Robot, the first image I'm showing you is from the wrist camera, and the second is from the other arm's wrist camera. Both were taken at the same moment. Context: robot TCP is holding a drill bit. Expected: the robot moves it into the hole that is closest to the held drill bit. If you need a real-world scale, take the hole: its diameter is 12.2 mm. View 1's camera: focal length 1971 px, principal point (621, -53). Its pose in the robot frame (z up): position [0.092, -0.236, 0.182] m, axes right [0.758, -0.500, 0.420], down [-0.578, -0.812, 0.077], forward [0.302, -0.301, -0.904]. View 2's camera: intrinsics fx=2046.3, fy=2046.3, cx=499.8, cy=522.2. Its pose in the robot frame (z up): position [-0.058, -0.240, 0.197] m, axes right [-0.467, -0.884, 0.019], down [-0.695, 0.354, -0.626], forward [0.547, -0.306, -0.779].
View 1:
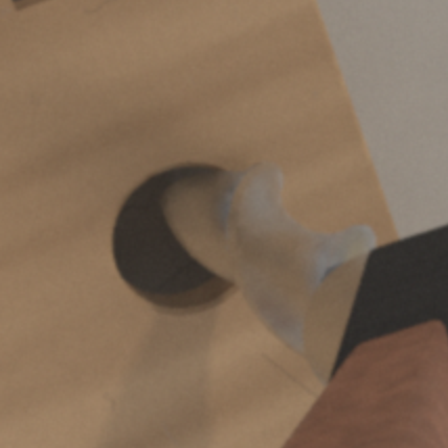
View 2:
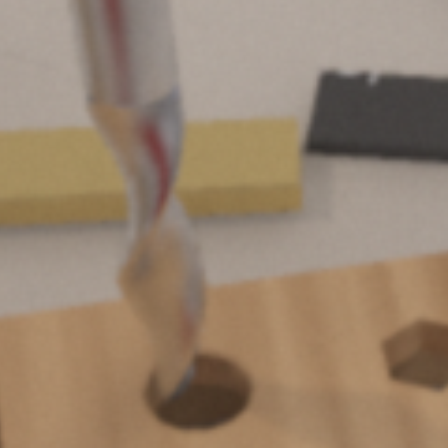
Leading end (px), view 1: (218, 197)
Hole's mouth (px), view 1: (186, 238)
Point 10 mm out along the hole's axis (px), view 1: (214, 265)
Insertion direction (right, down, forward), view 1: [-0.42, -0.08, 0.90]
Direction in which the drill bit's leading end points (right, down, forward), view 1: [-0.42, -0.08, 0.90]
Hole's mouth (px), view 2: (198, 390)
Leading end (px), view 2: (175, 369)
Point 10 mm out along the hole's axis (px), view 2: (190, 330)
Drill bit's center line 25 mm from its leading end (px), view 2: (150, 211)
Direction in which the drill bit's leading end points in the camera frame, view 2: [-0.02, 0.63, 0.78]
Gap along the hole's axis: 0.2 mm
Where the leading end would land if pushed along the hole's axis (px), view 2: (175, 370)
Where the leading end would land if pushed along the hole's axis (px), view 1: (218, 196)
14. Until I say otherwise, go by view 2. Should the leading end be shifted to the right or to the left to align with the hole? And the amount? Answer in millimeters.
Right, 2.4 mm
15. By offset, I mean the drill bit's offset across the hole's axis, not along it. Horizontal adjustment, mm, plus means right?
2.4 mm
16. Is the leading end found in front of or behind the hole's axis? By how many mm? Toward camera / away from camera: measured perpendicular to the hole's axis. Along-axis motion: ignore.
Behind, 3.6 mm
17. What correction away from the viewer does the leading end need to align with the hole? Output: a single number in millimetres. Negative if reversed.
-3.6
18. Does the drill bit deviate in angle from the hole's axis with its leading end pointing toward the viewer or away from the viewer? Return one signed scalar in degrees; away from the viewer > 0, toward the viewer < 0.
0
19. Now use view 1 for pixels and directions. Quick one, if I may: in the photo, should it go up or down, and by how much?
Down, 3.3 mm
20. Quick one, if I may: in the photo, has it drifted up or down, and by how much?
Up, 3.3 mm
